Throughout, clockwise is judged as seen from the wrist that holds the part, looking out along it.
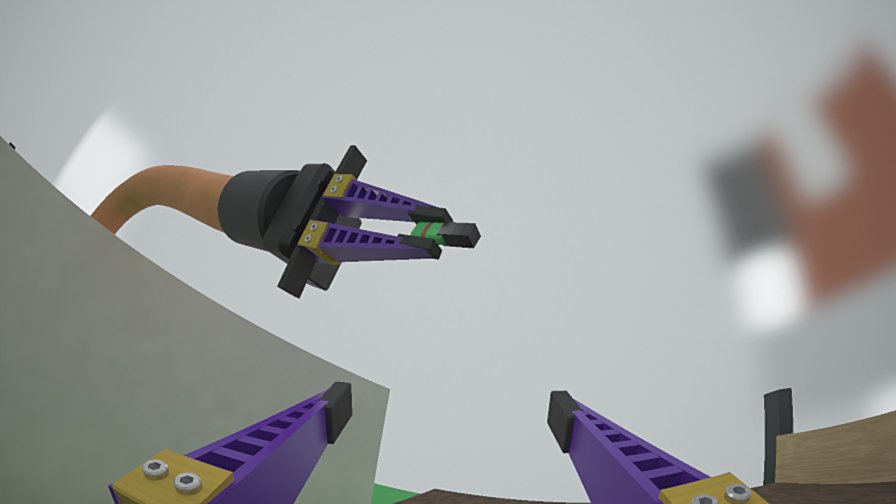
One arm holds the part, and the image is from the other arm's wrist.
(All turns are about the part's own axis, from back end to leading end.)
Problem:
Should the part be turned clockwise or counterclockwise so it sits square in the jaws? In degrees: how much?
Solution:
16° clockwise
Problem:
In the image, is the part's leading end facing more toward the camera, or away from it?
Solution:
Toward
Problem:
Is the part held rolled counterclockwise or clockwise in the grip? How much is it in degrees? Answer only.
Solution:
16° counterclockwise
